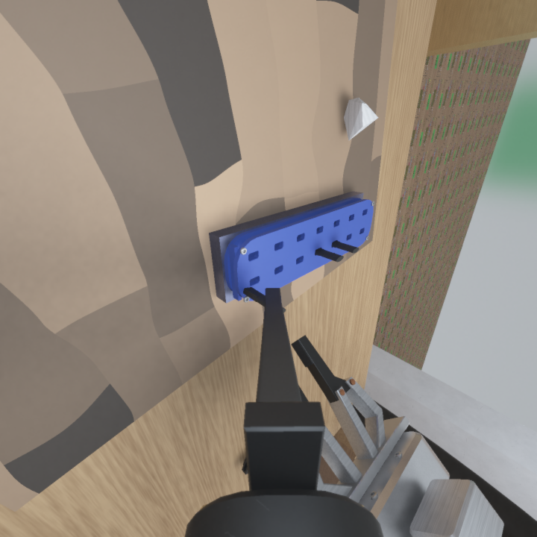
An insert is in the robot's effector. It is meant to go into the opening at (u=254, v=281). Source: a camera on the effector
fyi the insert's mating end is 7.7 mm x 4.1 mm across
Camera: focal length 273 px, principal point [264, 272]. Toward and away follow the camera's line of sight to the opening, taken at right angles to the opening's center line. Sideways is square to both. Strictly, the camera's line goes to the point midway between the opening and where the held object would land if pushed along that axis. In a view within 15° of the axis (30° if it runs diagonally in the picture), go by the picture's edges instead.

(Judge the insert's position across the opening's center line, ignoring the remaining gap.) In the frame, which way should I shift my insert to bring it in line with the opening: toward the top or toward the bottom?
top

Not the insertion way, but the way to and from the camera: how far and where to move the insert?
2.4 mm farther from the camera

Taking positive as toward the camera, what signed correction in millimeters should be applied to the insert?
-2.4 mm
